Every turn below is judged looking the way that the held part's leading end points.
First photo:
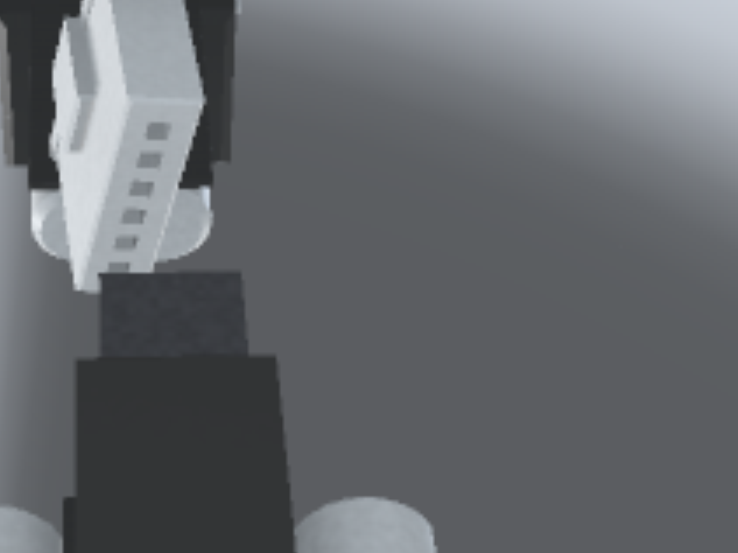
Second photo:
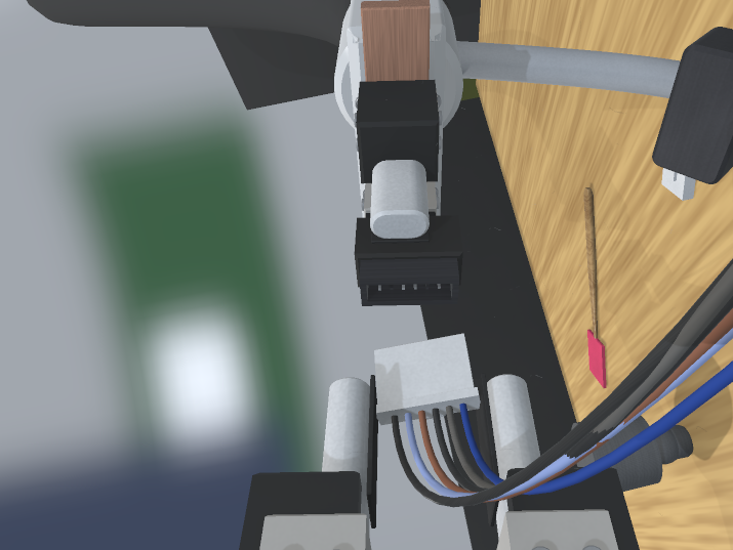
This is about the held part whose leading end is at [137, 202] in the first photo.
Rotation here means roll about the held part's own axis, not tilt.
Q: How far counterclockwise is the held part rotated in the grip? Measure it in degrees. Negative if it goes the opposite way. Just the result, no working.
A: 11

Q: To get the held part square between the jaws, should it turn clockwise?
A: yes
